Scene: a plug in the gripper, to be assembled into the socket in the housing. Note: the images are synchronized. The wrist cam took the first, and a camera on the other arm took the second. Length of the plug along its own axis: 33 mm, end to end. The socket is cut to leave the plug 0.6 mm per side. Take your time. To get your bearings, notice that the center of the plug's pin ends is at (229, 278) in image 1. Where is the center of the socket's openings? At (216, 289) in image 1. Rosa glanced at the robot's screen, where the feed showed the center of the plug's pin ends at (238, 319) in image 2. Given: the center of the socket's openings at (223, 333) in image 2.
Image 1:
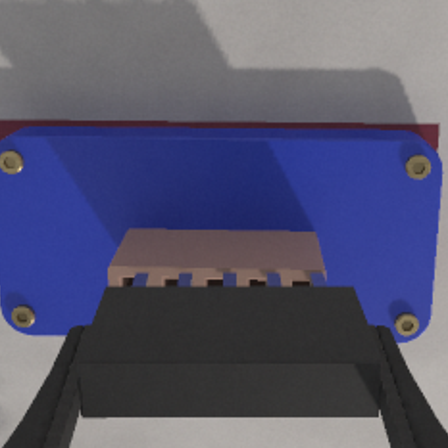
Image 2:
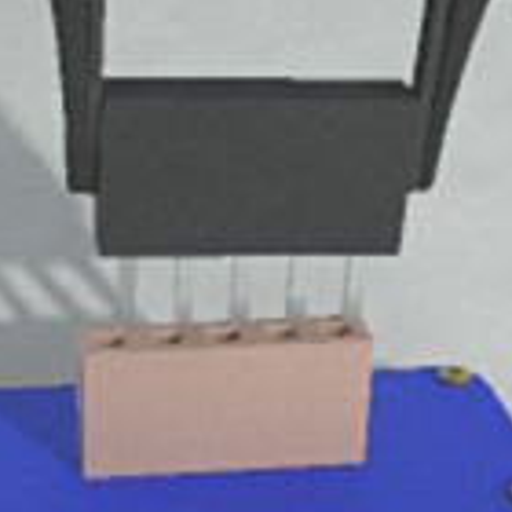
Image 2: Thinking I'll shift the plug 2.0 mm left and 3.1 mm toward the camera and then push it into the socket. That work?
Not yet. Tilt the plug's tail end 3° left, pivoting on its leading end. Then make that move, and push it straight in.
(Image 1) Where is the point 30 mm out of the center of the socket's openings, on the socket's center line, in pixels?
(204, 383)
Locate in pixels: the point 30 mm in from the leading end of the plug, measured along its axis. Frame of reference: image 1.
(230, 375)
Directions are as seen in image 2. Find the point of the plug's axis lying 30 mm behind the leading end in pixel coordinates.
(255, 113)
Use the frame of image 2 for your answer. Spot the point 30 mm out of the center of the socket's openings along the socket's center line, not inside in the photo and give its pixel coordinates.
(229, 125)
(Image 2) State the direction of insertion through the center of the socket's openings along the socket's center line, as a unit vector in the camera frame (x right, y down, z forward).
[0.00, 0.88, 0.48]
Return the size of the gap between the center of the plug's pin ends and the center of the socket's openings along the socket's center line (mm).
0.9 mm
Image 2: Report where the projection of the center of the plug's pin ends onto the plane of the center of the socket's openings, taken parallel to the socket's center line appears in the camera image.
(238, 324)
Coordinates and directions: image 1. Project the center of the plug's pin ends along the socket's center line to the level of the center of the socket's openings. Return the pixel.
(229, 276)
